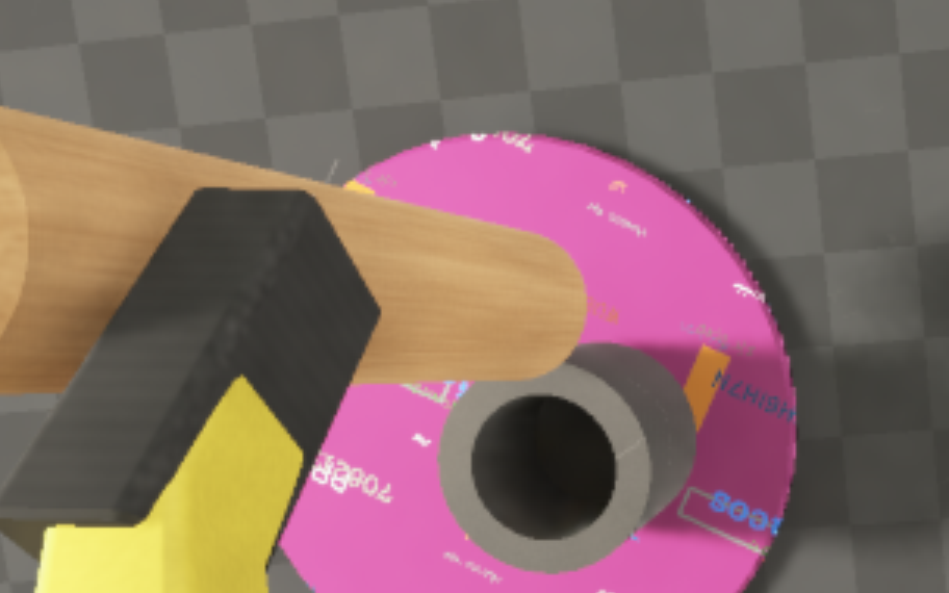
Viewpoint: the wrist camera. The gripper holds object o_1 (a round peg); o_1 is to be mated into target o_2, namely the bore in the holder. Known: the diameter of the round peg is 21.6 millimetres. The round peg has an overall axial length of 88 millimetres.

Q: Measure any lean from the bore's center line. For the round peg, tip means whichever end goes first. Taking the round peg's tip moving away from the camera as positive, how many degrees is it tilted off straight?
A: -2.5°

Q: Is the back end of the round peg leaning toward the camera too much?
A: No

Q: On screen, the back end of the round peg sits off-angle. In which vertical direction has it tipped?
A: Up

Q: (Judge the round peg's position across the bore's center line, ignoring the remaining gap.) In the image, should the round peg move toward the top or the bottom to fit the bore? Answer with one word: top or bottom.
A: bottom
